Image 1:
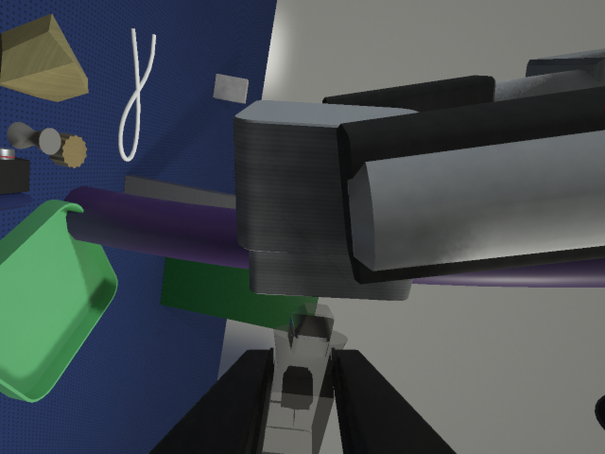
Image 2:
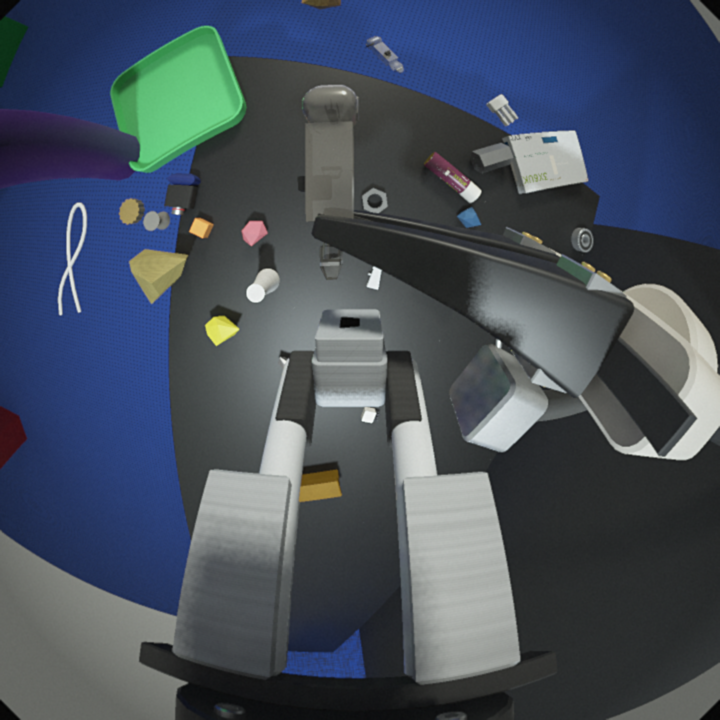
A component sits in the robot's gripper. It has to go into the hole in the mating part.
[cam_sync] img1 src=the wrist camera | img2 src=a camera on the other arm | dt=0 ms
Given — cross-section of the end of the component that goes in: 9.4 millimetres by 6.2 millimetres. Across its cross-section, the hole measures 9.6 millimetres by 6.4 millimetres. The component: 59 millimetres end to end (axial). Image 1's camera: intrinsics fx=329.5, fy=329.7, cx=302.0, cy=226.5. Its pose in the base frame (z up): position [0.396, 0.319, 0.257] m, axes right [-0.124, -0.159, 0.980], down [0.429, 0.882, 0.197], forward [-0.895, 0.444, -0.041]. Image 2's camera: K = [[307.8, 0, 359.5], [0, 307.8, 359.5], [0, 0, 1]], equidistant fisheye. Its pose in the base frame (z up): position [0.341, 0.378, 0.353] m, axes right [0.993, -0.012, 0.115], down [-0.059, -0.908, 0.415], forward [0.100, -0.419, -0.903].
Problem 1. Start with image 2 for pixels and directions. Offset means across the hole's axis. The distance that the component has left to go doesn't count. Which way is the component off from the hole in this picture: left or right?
left
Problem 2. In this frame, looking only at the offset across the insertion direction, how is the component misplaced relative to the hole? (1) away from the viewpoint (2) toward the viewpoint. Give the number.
1
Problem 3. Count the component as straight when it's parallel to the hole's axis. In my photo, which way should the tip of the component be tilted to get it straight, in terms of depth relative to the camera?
Away from the camera
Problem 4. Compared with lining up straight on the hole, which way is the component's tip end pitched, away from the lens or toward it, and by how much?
Toward the lens, 5°
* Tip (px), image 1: (316, 308)
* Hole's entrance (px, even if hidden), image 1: (325, 261)
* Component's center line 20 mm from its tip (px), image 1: (301, 377)
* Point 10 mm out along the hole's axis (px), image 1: (320, 308)
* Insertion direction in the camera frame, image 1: [0.06, -0.90, -0.44]
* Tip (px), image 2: (332, 278)
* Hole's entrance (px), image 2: (349, 322)
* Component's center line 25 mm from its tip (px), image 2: (330, 196)
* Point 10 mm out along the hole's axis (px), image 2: (349, 292)
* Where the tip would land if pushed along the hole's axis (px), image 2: (333, 321)
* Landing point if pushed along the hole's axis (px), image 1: (322, 246)
